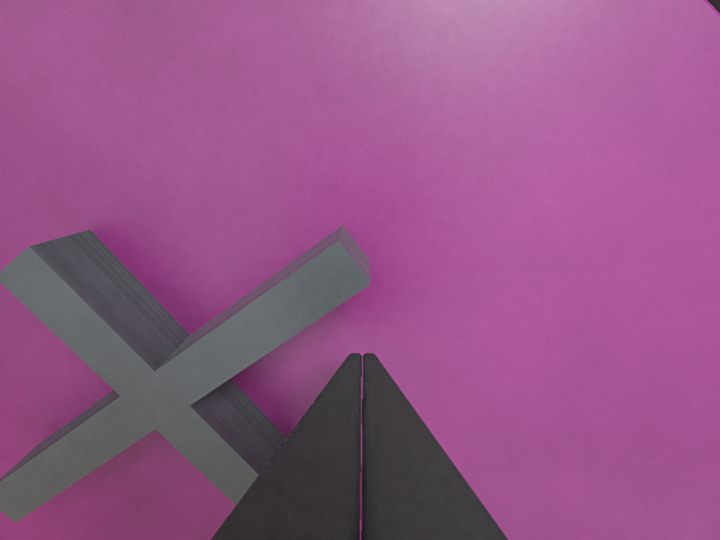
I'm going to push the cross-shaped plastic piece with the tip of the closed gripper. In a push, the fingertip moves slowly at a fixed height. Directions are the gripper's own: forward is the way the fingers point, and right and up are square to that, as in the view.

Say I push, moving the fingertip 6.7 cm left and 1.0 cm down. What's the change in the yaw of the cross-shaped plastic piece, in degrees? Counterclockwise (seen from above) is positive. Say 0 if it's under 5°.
0
